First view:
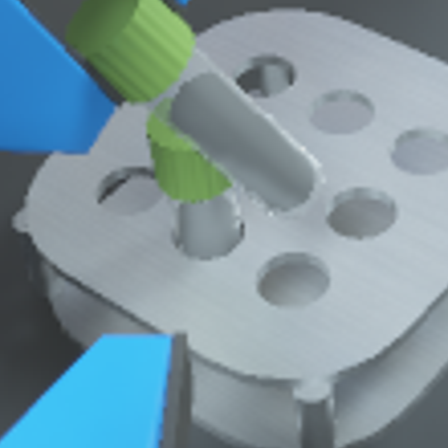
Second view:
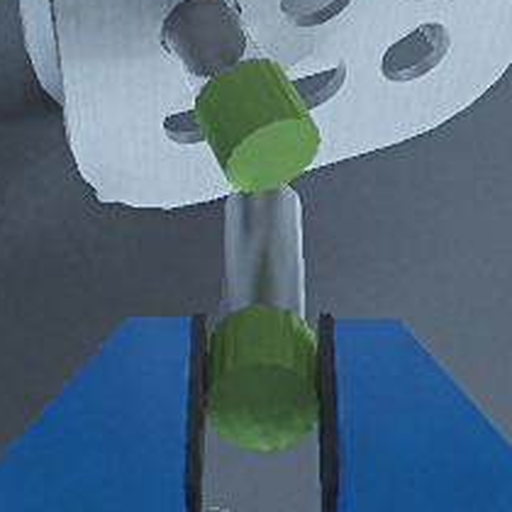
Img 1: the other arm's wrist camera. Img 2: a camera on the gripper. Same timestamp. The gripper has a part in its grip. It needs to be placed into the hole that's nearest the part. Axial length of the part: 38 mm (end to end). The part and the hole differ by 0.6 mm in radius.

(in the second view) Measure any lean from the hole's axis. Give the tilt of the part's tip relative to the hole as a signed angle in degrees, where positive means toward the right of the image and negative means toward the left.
+15°

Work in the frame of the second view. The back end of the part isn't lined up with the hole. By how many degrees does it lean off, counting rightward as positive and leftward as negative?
-15°

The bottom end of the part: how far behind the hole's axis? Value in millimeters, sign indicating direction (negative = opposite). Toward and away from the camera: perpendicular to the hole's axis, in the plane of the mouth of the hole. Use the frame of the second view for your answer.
1.2

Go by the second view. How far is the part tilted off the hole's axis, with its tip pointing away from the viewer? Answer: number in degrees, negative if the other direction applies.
27

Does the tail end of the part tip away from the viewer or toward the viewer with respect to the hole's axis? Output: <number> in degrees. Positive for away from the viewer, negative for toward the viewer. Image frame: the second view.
-27
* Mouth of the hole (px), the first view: (293, 279)
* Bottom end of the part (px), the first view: (296, 191)
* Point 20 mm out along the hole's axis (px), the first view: (280, 173)
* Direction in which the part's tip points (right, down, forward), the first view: [0.54, 0.44, 0.72]
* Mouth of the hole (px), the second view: (201, 115)
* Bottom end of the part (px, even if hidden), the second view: (263, 204)
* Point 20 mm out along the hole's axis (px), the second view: (263, 233)
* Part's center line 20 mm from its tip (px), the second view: (262, 301)
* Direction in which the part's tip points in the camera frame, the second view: [0.00, -0.60, 0.80]
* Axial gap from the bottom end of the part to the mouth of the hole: 15.6 mm
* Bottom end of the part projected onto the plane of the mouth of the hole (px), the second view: (214, 114)
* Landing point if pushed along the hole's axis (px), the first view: (305, 272)
